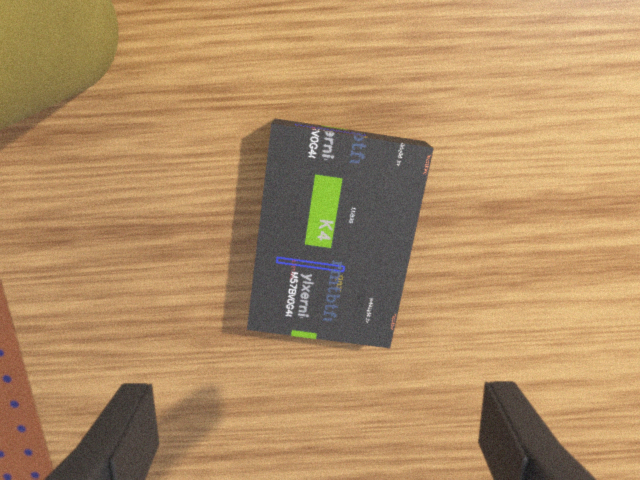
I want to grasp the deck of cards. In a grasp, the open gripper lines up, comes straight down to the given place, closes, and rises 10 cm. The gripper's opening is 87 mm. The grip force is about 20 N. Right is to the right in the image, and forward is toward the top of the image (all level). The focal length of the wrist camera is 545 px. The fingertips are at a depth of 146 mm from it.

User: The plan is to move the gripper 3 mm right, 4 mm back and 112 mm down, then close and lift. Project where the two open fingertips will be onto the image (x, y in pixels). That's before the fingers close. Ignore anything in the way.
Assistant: [230, 269] and [417, 269]

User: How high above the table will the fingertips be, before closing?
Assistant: 14 mm

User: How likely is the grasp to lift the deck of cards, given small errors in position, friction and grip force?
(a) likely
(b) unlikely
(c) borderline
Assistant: a

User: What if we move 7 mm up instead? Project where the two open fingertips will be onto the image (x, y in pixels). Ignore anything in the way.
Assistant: [148, 432] and [489, 430]

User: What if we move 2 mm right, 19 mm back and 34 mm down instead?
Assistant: [196, 397] and [454, 396]

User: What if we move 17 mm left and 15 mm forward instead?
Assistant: [85, 365] and [421, 364]
